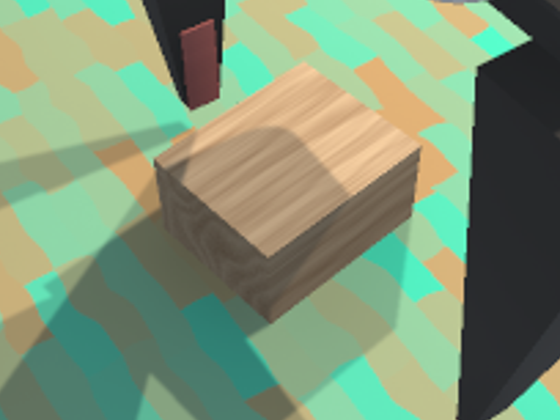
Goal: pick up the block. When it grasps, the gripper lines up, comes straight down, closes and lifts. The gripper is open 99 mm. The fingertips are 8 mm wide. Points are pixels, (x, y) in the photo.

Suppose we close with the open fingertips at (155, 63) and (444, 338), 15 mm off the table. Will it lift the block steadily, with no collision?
Yes
